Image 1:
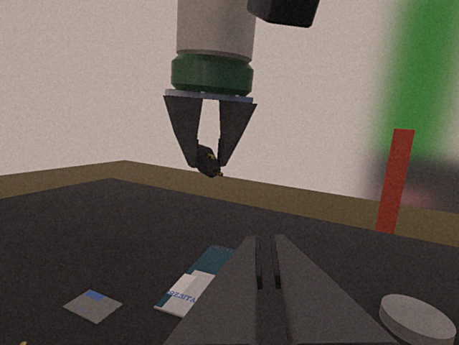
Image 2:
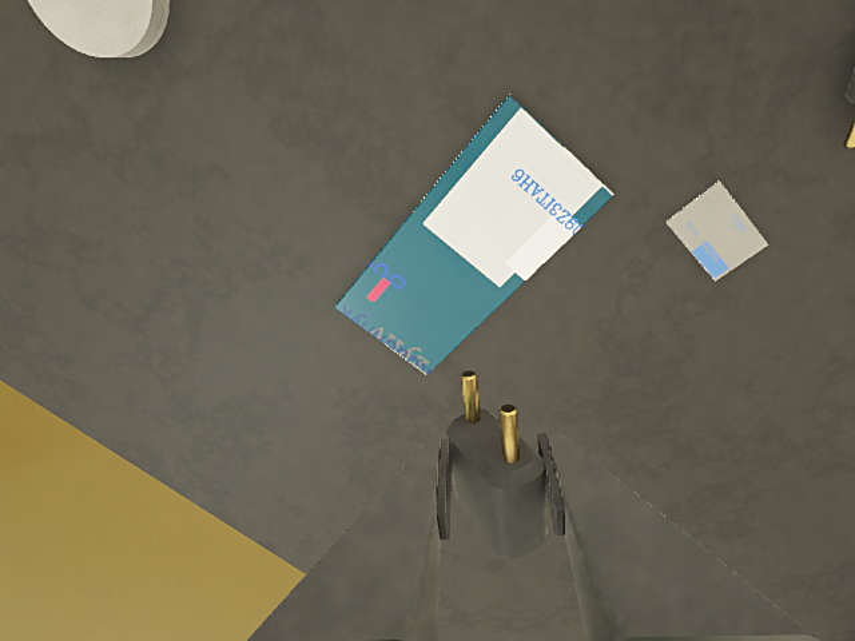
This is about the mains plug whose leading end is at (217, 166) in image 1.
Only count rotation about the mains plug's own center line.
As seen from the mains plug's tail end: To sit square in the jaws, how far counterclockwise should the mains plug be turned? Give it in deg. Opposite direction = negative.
+29.5

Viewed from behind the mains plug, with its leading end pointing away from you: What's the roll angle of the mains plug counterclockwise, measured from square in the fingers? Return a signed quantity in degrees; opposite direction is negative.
-29.5

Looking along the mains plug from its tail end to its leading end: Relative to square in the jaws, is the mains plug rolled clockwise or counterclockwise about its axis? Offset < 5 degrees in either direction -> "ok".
clockwise
